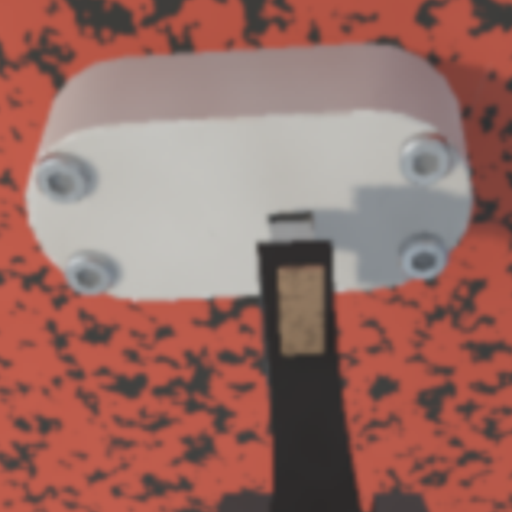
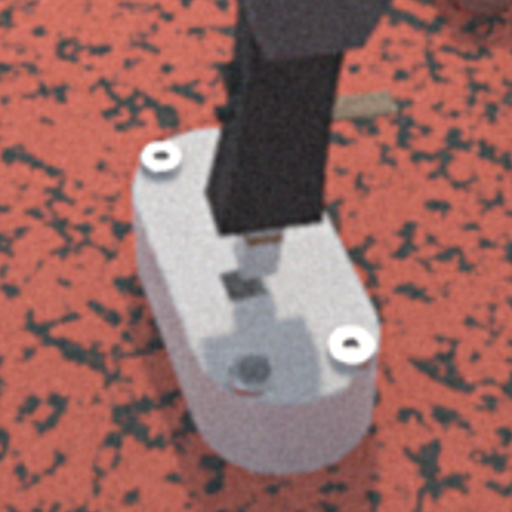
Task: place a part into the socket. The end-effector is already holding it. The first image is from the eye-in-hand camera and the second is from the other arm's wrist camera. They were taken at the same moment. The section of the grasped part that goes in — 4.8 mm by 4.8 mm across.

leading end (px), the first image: (290, 233)
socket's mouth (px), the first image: (291, 231)
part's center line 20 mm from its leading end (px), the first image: (299, 343)
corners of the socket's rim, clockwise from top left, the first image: (267, 213), (312, 211), (315, 248), (271, 250)
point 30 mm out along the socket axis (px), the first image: (286, 421)
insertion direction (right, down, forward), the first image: [0.00, -0.76, 0.66]
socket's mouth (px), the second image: (243, 283)
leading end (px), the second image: (253, 269)
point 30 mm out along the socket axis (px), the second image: (244, 114)
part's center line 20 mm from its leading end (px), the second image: (270, 164)
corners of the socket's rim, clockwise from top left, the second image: (218, 273), (255, 264), (268, 292), (230, 302)
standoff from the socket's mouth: 2.2 mm
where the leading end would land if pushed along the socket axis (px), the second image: (253, 281)
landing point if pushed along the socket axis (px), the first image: (291, 221)
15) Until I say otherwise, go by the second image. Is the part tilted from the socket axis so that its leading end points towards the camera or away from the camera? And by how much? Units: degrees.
2° away
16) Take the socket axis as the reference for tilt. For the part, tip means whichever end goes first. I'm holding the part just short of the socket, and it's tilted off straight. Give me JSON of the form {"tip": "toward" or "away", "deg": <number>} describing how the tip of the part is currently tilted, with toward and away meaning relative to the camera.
{"tip": "away", "deg": 2}
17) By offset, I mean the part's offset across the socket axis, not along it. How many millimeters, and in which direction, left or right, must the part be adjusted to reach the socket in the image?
1.3 mm, left
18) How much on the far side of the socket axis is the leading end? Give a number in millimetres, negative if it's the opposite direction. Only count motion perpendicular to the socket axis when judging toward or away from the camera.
0.4
